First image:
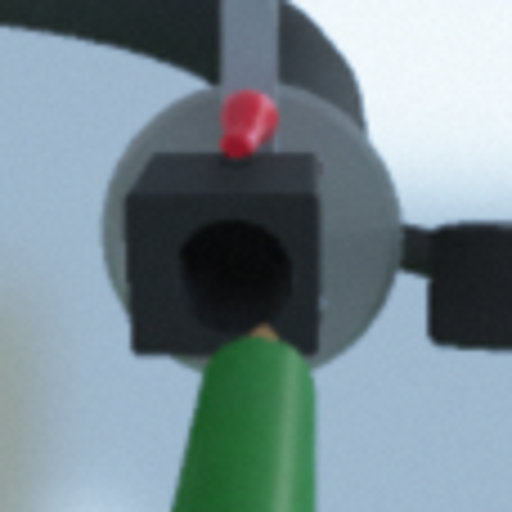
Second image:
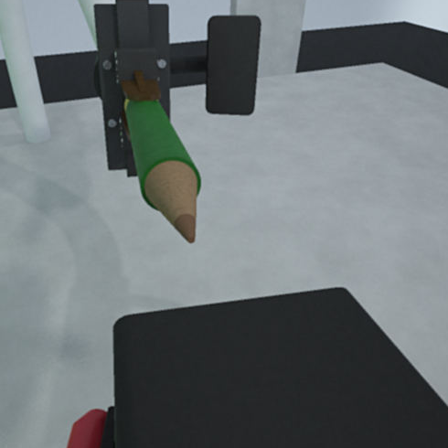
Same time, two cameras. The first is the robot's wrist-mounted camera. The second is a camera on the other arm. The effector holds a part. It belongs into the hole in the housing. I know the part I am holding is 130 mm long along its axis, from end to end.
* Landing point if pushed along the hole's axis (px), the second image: (231, 347)
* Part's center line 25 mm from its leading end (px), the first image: (258, 382)
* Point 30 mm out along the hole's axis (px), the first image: (223, 328)
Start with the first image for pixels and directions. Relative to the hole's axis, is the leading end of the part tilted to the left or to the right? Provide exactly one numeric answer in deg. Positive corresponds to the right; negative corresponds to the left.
0.0
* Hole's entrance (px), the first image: (233, 277)
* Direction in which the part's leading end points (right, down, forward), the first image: [0.00, -0.35, 0.94]
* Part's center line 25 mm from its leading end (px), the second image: (173, 191)
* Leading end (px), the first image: (264, 329)
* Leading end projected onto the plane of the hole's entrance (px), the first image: (269, 280)
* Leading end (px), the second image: (191, 240)
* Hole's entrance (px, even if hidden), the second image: (231, 380)
